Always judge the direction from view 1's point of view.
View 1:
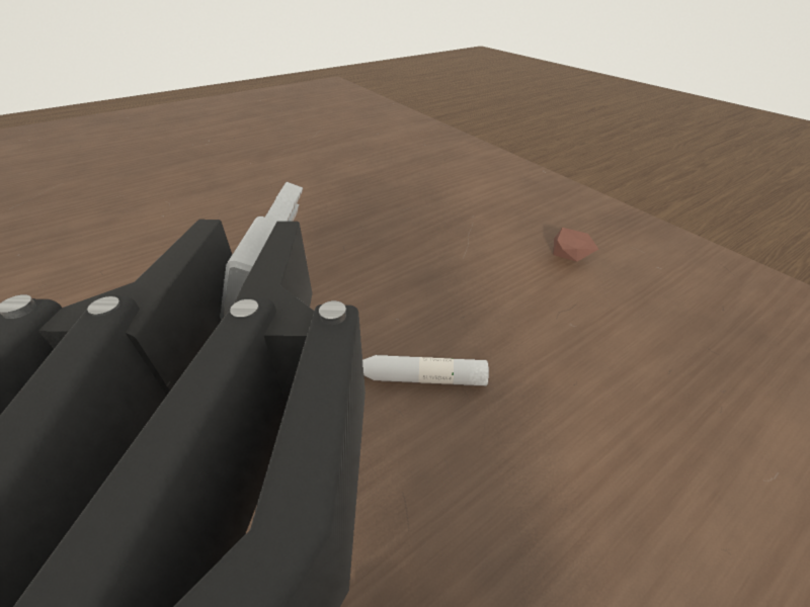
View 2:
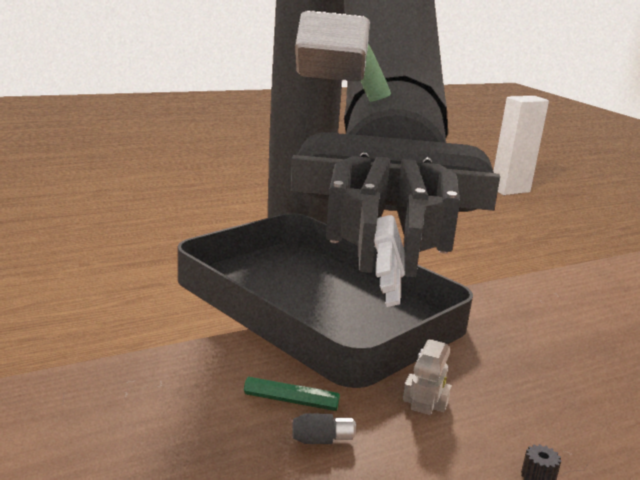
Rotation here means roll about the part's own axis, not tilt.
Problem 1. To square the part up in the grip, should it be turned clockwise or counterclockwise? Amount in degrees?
Counterclockwise, 21°

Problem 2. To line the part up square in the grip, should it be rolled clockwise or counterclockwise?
Counterclockwise
